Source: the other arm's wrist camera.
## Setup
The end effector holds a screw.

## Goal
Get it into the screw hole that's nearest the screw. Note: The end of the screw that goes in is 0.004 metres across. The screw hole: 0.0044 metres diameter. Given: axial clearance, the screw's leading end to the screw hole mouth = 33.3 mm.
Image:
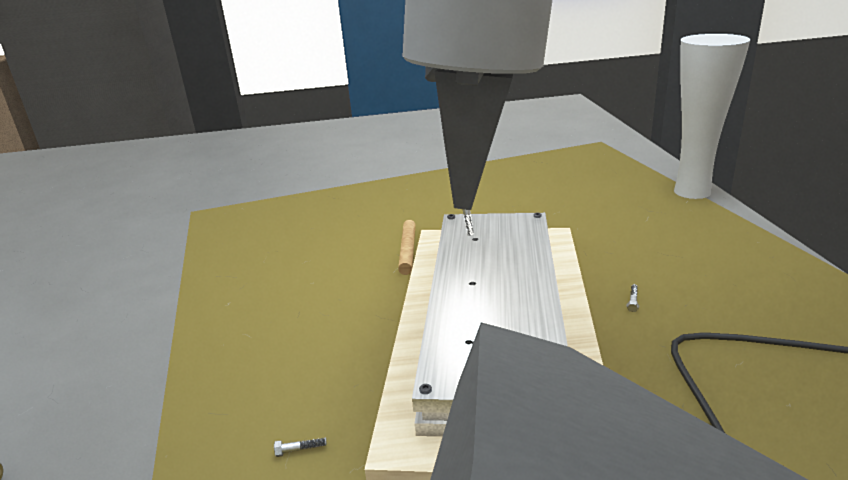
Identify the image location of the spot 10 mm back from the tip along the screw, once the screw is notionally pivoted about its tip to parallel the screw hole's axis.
(469, 217)

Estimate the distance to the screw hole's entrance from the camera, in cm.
34.6 cm

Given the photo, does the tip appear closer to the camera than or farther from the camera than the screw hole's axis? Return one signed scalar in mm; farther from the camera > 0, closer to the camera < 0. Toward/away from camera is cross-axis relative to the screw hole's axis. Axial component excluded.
-3

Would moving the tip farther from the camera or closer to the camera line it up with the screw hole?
farther

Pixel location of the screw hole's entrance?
(472, 283)

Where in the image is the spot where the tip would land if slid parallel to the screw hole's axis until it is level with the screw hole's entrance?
(472, 286)

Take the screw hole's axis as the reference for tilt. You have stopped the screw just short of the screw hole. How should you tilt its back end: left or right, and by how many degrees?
Right, 7°

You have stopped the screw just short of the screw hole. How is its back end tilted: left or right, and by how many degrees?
Left, 7°

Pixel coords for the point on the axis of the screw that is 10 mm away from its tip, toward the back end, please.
(467, 217)

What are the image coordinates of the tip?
(470, 234)
